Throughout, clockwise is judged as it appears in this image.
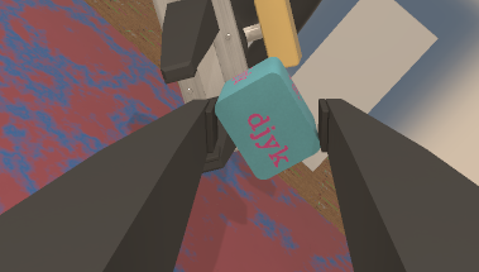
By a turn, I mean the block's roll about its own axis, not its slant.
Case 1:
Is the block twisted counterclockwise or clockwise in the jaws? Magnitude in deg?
counterclockwise, 30°

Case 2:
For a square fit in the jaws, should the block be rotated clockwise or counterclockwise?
clockwise
